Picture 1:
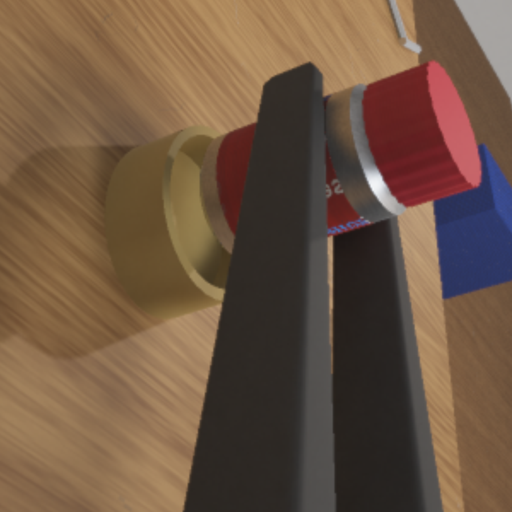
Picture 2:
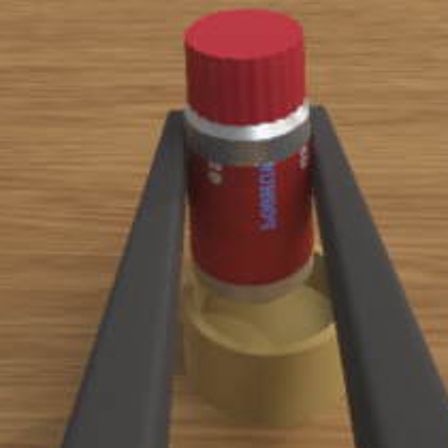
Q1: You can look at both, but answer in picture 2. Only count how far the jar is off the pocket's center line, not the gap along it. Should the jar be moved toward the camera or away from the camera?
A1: away from the camera
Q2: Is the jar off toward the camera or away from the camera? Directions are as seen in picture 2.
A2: toward the camera
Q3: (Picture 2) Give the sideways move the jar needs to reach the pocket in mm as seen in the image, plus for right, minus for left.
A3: +3.0 mm
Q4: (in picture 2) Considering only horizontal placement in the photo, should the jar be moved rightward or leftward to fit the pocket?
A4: It should be moved rightward.
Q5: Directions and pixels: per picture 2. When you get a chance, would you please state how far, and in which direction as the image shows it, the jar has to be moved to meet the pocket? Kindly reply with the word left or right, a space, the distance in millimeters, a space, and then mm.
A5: right 3.0 mm
